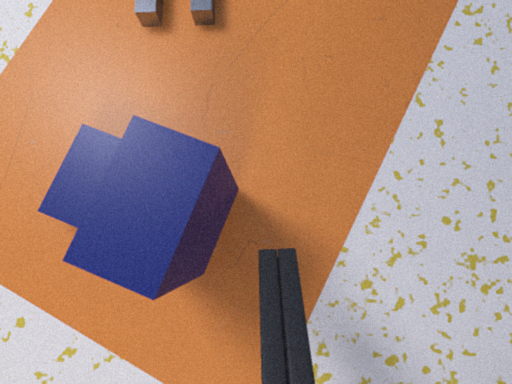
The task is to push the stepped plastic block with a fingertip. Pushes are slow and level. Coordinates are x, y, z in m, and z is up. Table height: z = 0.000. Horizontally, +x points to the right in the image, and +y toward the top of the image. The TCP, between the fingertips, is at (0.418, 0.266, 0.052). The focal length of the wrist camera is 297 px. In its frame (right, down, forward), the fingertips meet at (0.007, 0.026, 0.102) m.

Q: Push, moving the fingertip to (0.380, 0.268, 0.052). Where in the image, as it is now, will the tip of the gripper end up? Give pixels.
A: (167, 261)

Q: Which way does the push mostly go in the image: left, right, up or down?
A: left

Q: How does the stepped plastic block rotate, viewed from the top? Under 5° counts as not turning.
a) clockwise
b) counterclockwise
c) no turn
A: a

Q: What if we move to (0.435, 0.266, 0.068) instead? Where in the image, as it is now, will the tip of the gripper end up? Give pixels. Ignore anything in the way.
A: (337, 271)

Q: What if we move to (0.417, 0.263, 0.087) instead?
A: (279, 294)

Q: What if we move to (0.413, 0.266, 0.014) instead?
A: (262, 260)

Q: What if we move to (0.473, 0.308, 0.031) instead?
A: (400, 163)
